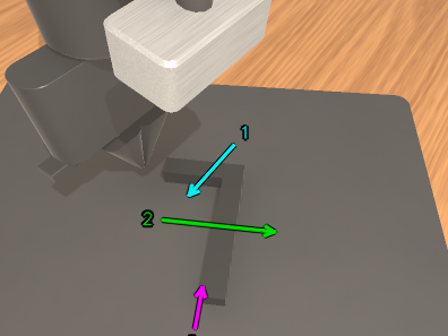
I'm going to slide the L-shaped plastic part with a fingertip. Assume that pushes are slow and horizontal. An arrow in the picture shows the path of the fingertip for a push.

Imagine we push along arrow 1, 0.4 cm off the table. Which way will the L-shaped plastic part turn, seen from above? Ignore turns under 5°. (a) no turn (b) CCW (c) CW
b
